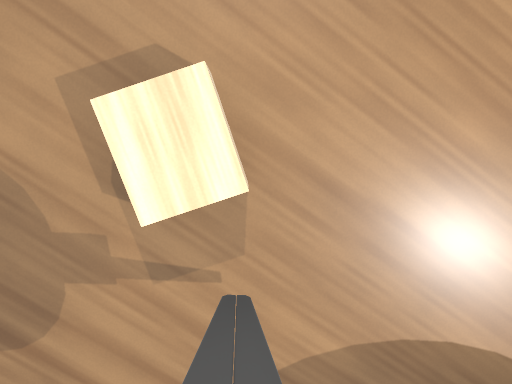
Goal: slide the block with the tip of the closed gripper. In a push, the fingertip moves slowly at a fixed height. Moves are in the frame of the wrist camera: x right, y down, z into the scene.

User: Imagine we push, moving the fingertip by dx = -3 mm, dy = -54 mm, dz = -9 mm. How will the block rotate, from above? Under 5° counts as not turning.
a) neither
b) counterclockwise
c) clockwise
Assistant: b
